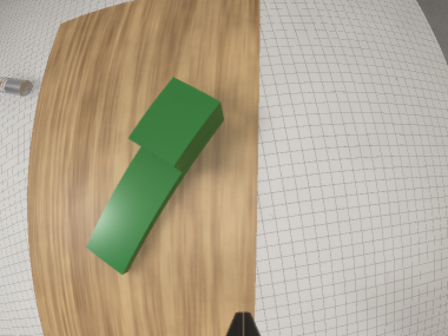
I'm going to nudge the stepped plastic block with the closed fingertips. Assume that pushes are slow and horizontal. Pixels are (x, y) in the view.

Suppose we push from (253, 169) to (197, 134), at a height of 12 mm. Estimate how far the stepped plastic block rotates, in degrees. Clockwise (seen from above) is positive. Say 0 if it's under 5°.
-7
